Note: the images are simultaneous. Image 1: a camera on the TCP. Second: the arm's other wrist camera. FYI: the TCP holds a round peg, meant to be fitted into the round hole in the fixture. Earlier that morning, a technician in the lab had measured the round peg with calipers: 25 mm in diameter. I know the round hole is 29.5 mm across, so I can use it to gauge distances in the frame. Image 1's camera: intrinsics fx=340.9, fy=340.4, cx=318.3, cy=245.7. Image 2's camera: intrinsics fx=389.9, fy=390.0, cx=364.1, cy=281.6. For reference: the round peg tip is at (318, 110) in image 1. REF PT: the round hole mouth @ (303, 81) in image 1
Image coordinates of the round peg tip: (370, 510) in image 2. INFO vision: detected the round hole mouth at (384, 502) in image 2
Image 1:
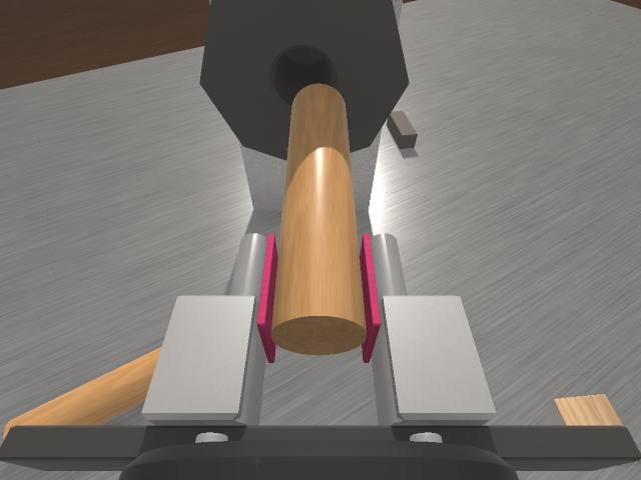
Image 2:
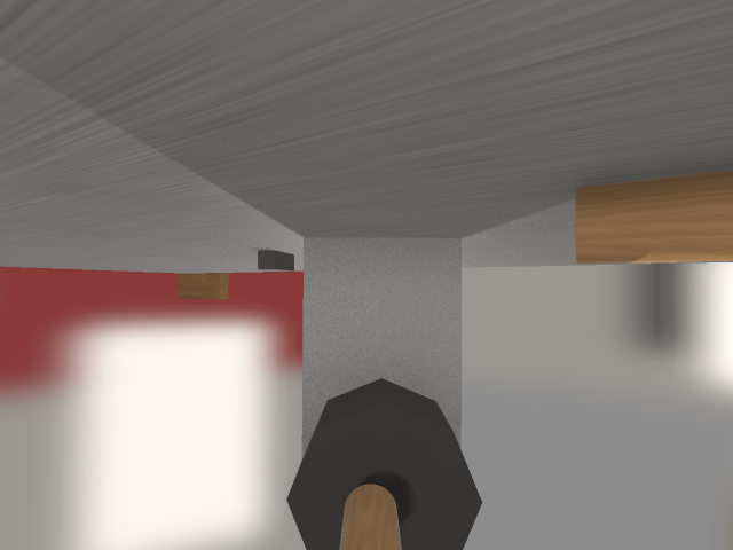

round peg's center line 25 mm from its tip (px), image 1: (318, 142)
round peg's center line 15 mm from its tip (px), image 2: (370, 529)
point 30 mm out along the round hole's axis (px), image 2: (387, 540)
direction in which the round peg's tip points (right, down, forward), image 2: [0.02, 0.01, 1.00]
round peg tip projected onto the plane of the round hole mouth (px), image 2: (370, 492)
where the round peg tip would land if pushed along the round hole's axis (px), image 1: (318, 92)
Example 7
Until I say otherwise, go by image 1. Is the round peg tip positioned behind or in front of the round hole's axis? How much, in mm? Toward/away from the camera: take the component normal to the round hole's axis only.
4.9 mm behind
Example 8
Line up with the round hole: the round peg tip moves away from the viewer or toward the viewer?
toward
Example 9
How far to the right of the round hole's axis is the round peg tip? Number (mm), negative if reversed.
7.6
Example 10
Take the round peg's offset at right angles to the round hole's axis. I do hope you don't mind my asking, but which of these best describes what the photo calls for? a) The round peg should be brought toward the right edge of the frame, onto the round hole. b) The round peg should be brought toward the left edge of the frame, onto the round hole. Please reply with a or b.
b
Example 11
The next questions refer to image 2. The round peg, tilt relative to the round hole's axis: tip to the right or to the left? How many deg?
0 degrees
